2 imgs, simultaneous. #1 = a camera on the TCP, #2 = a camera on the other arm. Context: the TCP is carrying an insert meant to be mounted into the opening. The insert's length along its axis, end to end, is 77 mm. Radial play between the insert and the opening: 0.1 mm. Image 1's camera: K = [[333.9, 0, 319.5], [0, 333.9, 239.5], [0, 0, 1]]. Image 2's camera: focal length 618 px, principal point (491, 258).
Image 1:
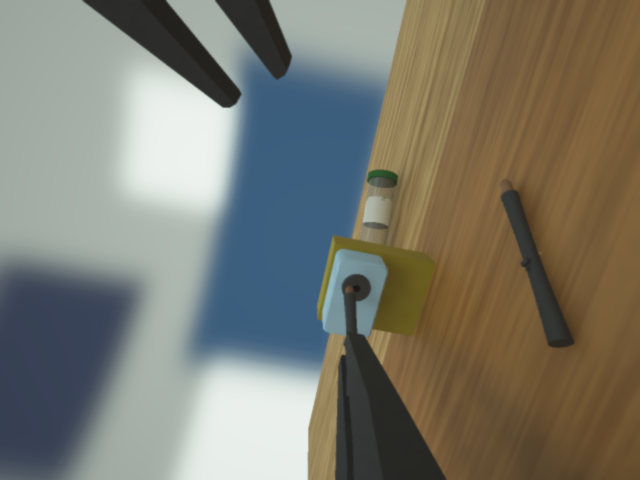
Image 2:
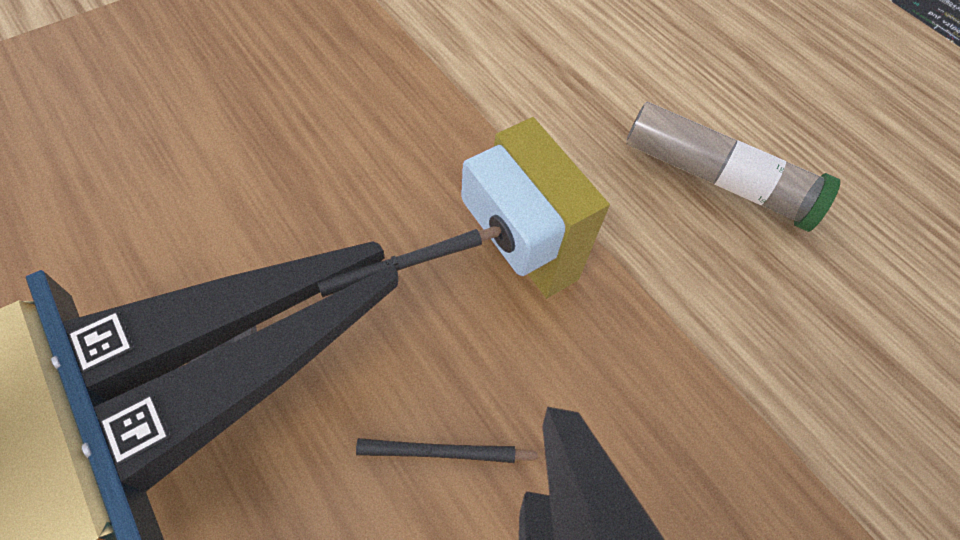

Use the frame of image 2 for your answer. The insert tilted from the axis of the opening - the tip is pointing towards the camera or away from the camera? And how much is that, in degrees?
Towards, 3°

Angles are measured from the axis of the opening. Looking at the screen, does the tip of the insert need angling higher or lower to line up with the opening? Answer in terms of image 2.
Higher

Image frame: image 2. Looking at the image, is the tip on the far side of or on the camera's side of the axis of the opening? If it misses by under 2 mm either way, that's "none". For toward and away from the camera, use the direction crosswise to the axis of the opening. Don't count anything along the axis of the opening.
Camera's side

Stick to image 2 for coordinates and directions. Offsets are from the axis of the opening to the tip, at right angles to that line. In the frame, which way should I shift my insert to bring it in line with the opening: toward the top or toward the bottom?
bottom
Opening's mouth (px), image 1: (356, 288)
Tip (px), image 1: (349, 287)
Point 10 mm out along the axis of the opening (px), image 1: (358, 296)
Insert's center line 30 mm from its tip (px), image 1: (351, 320)
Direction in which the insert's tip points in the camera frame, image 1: [0.05, -0.44, 0.90]
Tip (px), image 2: (499, 230)
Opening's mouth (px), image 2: (499, 235)
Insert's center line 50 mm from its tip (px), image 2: (386, 267)
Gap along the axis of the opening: 0 mm
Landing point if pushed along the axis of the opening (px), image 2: (500, 229)
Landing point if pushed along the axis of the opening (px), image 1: (349, 287)
